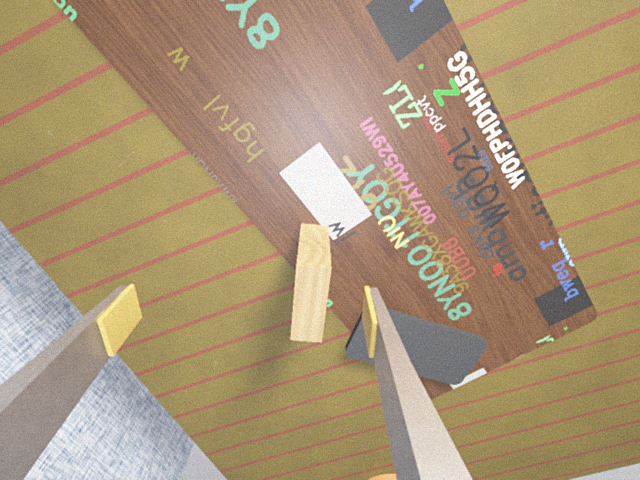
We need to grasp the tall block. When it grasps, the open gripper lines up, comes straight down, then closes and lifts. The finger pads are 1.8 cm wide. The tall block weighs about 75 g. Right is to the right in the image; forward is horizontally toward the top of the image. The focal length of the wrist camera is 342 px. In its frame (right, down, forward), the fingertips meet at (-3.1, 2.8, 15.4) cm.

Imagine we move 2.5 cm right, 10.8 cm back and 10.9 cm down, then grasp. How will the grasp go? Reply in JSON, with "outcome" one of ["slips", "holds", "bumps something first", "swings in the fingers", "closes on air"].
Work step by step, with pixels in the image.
Open fingertips: (254, 330) and (369, 331)
Their height above the table: 4.7 cm
Way in: clear.
Between the pads: nothing. They close 0.5 cm to the side of it.
Answer: {"outcome": "closes on air"}

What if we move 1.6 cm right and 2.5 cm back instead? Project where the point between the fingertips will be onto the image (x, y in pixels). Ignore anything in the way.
(288, 345)

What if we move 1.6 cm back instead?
(254, 330)

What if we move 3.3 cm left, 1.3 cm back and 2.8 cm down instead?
(201, 291)

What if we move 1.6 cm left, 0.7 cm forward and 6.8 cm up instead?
(141, 433)

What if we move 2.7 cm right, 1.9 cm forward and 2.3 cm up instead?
(309, 295)

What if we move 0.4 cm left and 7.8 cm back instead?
(255, 419)

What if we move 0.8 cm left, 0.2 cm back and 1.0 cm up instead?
(228, 319)
